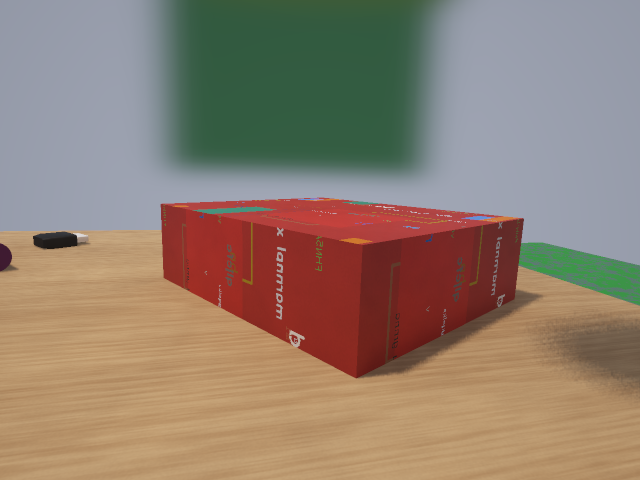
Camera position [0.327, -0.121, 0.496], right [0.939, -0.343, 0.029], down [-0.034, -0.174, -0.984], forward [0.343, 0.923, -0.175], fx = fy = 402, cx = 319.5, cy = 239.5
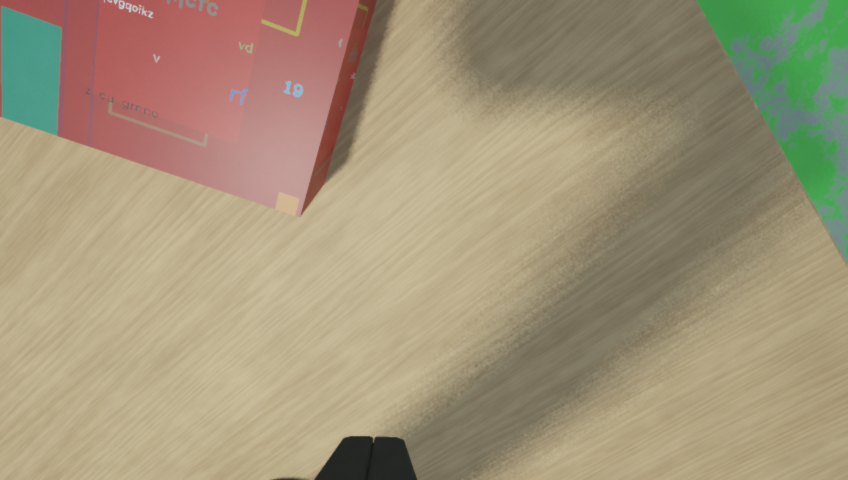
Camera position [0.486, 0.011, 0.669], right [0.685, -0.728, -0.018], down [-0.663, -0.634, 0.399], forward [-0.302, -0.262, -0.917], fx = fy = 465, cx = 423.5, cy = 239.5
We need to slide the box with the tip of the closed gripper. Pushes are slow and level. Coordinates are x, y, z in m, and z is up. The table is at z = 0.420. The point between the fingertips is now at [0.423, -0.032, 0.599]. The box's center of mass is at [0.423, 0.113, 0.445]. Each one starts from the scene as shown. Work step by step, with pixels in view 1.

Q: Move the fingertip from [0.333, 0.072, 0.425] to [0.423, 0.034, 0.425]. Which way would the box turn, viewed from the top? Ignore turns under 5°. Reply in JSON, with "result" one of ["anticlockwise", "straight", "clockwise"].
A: Center of mass: [332, 250]
Path: [189, 315] to [395, 325]
Looking along the push, its line passes 0.072 m right of the center of mass.
Pushing on the right turns it counterclockwise.
Answer: {"result": "anticlockwise"}

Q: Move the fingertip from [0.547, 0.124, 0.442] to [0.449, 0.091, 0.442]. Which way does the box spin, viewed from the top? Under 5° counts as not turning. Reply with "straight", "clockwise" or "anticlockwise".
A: Center of mass: [332, 250]
Path: [476, 244] to [385, 259]
Looking along the push, its line passes 0.029 m left of the center of mass.
Pushing on the left turns it clockwise.
Answer: clockwise

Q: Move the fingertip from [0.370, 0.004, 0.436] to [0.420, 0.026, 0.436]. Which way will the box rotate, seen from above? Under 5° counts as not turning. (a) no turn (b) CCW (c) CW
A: Center of mass: [332, 250]
Path: [306, 343] to [398, 309]
Looking along the push, its line passes 0.079 m right of the center of mass.
Pushing on the right turns it counterclockwise.
Answer: b

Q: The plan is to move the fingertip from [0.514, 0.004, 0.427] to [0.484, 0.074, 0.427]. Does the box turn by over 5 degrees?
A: Center of mass: [332, 250]
Path: [592, 323] to [447, 287]
Looking along the push, its line passes 0.041 m right of the center of mass.
Pushing on the right turns it counterclockwise.
Answer: Yes.

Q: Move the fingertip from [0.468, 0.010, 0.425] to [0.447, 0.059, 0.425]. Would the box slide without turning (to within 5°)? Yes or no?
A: Center of mass: [332, 250]
Path: [507, 335] to [408, 304]
Looking along the push, its line passes 0.001 m right of the center of mass.
That leaves almost no lever to turn it.
Answer: Yes
